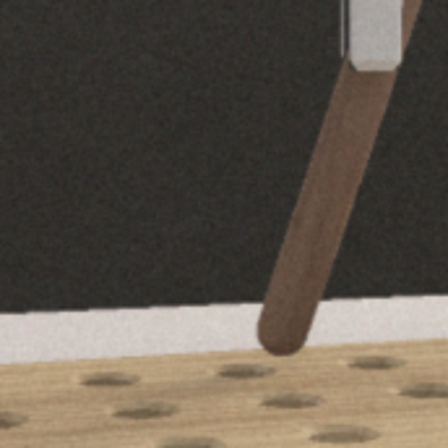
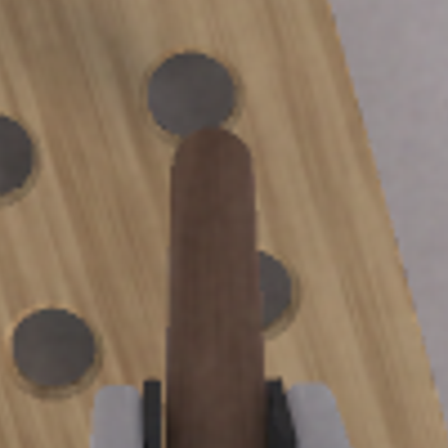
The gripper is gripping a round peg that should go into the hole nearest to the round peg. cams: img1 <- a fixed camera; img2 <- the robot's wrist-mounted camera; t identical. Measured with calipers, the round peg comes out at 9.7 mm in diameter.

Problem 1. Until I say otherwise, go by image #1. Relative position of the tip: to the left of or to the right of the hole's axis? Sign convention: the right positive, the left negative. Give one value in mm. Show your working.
Tip at (274, 354), hole at (241, 370)
Gap along the axis ≈ 2.5 mm
Pushed straight in, it lands at (274, 367)
Its miss has a component of 32.3 px to the right
Scale that way ≈ 5.48 px/mm
Offset = 32.3 / 5.48 = 5.9 mm
Answer: 5.9
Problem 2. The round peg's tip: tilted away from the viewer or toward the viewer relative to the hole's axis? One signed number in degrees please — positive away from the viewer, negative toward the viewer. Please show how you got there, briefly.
If it were straight, the round peg would be seen about 79° from end-on
It's seen about 79° from end-on
Its rear end leans 79 - 79 = 0°
Answer: 0
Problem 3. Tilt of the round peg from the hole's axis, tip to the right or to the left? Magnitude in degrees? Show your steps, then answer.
Tip at (274, 354)
50 mm back along its center line: (361, 94)
If it were straight, that would be at (275, 80)
The difference has a component of 86.0 px to the right
At about 5.53 px/mm, that's 86.0 / 5.53 = 15.6 mm
Its rear end leans asin(15.6 / 50) = 18° that way, so its tip points to the left
Answer: 18° left
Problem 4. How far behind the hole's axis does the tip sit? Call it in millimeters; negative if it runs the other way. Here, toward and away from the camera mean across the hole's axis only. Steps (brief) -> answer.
Tip at (274, 354), hole at (241, 370)
Gap along the axis ≈ 2.5 mm
Pushed straight in, it lands at (274, 367)
Its miss has a component of 2.9 px away from the viewer
Scale that way ≈ 1.11 px/mm
Offset = 2.9 / 1.11 = 2.6 mm
Answer: 2.6
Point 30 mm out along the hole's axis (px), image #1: (242, 205)
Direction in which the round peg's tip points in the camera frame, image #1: [-0.31, 0.94, 0.10]
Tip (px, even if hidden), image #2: (212, 149)
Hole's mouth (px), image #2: (191, 97)
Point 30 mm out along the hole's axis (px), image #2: (198, 136)
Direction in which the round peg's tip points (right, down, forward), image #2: [0.05, -0.54, 0.84]
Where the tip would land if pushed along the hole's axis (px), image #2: (211, 146)
